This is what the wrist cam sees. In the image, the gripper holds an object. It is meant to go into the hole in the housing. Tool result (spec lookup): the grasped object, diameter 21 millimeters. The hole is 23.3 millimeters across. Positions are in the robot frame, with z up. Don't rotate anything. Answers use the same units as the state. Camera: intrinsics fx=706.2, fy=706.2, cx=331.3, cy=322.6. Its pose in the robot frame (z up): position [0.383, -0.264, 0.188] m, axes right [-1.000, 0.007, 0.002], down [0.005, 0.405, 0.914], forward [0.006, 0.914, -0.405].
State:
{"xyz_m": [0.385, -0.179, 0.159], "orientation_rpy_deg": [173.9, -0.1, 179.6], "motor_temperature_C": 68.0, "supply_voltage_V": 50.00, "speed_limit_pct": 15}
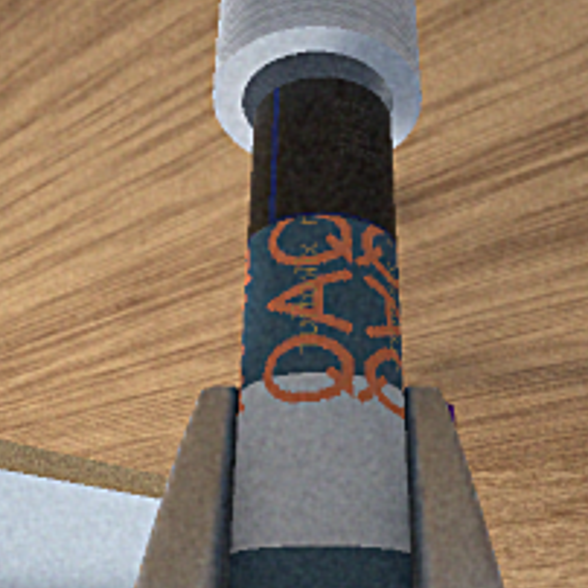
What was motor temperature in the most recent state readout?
68.0 C
